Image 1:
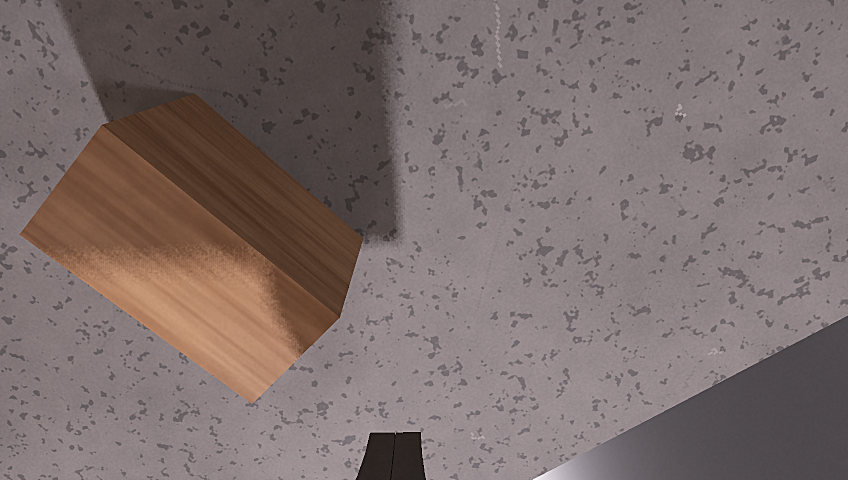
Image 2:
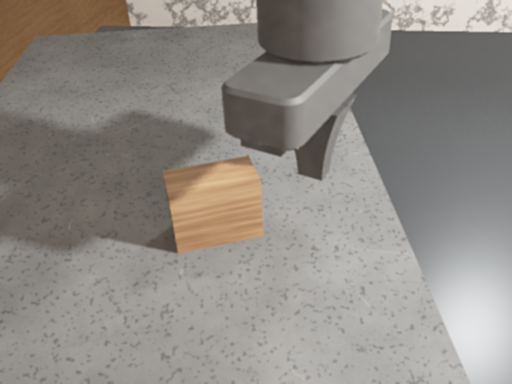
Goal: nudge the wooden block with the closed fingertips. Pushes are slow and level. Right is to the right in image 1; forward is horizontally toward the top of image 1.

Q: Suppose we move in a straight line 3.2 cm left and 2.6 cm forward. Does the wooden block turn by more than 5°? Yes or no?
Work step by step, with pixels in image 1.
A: The push goes from (397, 458) to (250, 363).
In image 1, it goes mostly left.
The center of mass is at (221, 236). Projected to the push's height, it's at (197, 262).
The push's line passes below the center of mass.
Pushing left, below the center of mass, turns it clockwise.
Answer: Yes

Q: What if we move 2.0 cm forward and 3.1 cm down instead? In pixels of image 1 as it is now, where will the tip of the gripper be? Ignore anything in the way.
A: (401, 317)
